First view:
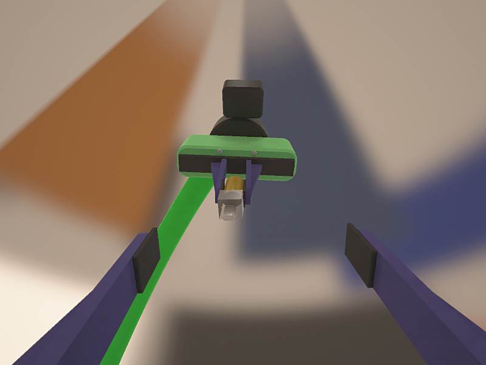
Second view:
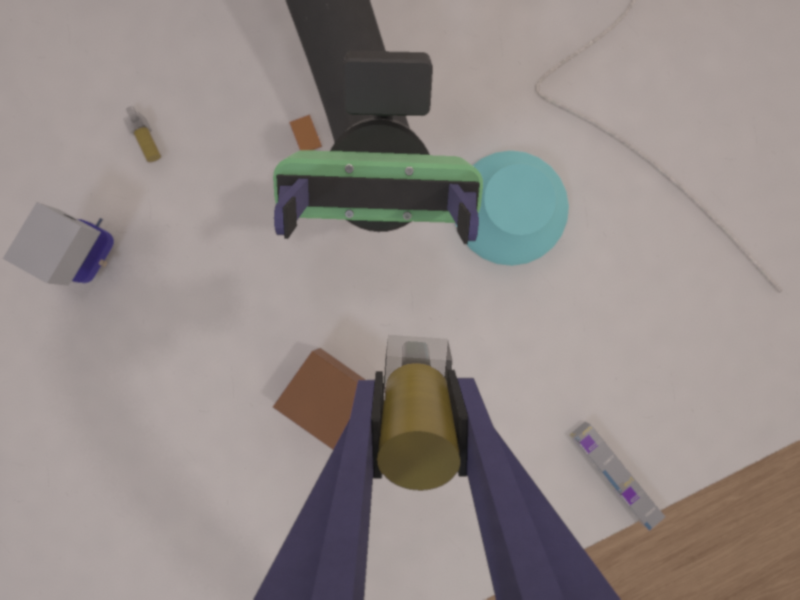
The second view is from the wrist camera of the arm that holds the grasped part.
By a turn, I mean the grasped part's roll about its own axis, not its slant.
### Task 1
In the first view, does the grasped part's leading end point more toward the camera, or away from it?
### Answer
toward

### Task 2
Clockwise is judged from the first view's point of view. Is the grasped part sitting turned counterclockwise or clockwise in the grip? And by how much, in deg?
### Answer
counterclockwise, 5°

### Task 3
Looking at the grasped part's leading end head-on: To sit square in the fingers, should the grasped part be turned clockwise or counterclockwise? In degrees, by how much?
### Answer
clockwise, 5°

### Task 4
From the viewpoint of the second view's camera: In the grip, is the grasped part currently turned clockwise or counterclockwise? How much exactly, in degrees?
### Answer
clockwise, 5°
